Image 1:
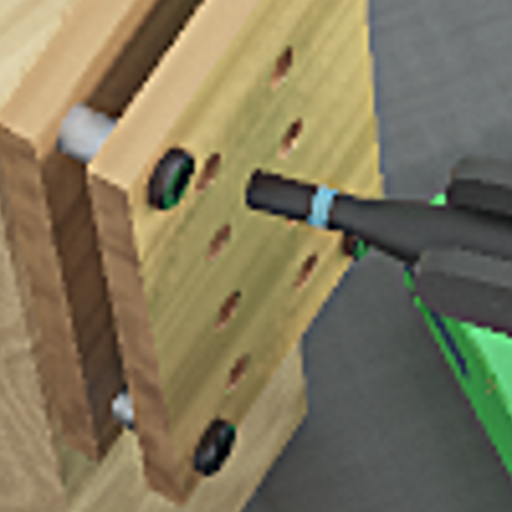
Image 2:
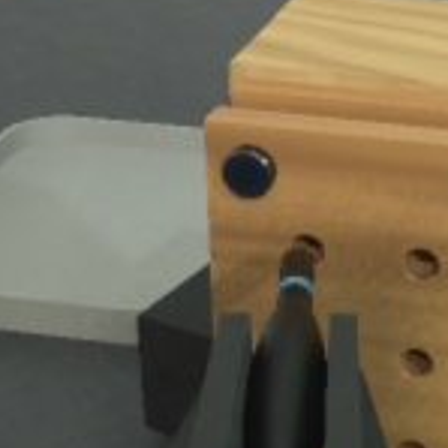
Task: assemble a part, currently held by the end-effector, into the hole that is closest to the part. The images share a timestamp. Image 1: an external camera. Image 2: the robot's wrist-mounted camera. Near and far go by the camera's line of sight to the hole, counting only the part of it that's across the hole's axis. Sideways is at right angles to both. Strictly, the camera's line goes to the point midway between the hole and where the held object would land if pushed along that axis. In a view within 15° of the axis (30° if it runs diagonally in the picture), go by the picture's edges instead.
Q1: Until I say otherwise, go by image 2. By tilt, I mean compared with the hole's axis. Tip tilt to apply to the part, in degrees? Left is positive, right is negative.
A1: -12°
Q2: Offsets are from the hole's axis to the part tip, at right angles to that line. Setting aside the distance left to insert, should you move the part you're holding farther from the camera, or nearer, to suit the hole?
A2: Farther
